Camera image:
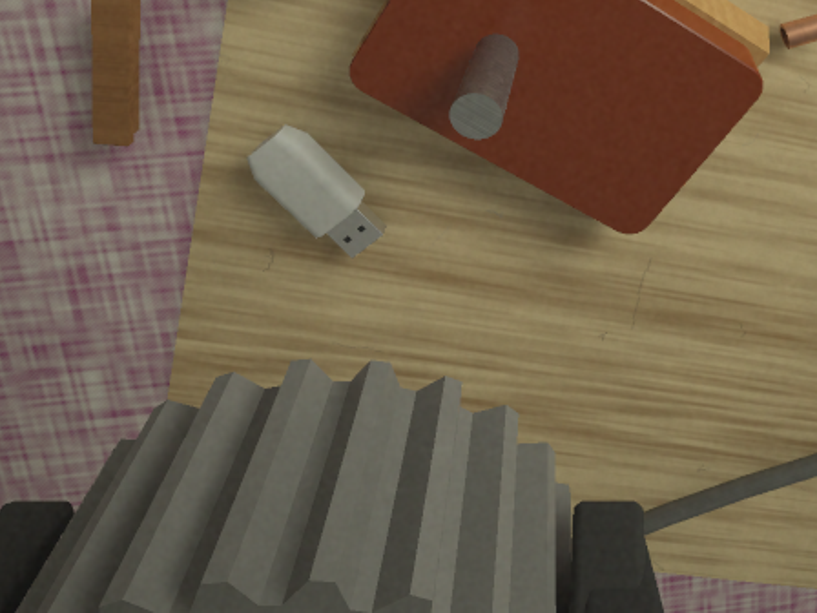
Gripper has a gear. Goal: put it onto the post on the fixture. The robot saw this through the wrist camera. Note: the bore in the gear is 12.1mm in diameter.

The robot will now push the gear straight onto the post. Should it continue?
Not yet. Tilt the gear's rear end 4.5° left, pivoting on its leading end. Shift the gear 3.2 mm to the near side. Then guide it straight on.
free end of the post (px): x=476, y=116
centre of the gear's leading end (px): x=343, y=523
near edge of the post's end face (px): x=483, y=94
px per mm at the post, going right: 4.6
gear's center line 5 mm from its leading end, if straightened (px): x=324, y=580
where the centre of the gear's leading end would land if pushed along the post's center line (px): x=473, y=128
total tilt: 4.5°
